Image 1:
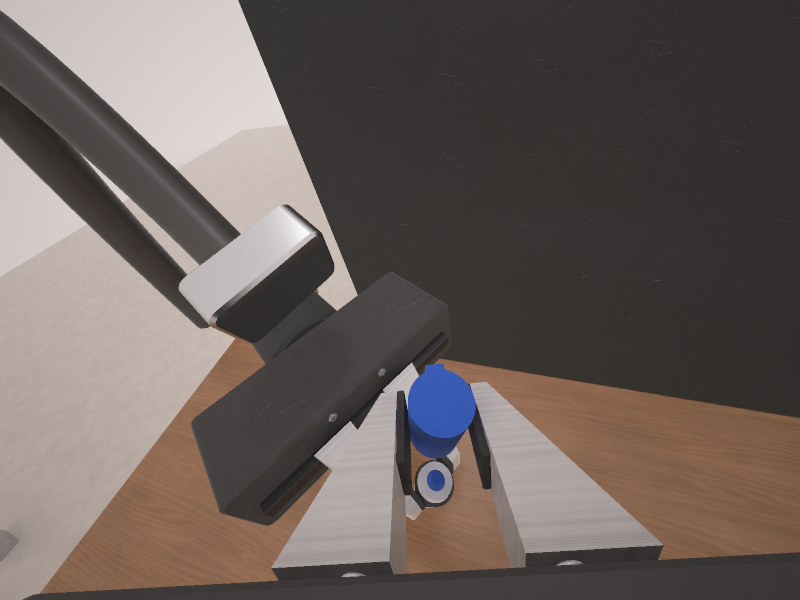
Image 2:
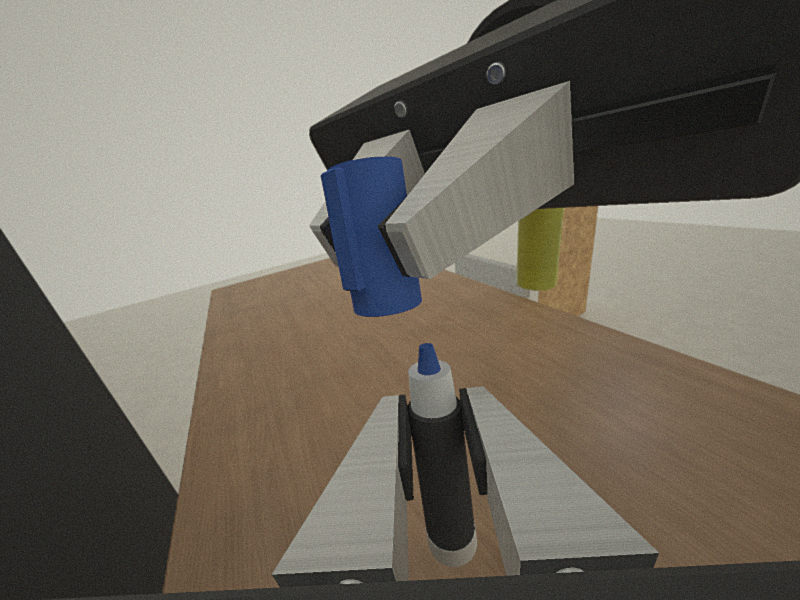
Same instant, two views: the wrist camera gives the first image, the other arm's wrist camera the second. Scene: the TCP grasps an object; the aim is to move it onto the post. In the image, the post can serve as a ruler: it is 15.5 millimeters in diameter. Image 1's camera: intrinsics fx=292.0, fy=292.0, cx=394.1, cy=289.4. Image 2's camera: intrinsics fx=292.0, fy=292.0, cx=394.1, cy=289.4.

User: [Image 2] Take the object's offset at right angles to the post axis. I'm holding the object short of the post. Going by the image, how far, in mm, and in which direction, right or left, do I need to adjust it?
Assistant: 9.5 mm, right
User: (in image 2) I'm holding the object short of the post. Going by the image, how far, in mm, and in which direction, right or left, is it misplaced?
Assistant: 9.5 mm, left
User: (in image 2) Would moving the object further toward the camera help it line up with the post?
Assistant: No
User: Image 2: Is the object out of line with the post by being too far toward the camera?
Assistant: Yes
